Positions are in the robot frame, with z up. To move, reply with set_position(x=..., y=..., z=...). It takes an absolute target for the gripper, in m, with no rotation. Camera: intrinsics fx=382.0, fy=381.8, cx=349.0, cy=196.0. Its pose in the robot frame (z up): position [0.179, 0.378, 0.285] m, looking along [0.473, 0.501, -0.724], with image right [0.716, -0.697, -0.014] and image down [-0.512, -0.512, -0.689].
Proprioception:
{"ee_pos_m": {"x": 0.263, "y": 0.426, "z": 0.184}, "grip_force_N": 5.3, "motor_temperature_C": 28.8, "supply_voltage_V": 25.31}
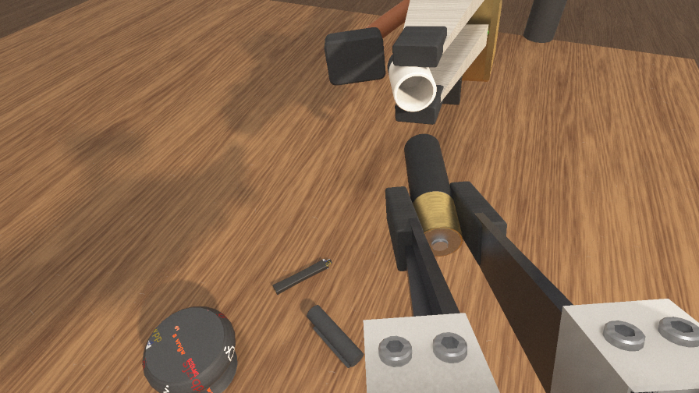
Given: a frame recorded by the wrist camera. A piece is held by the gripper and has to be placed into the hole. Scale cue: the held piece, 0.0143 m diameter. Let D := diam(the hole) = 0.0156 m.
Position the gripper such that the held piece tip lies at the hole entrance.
set_position(x=0.279, y=0.444, z=0.195)
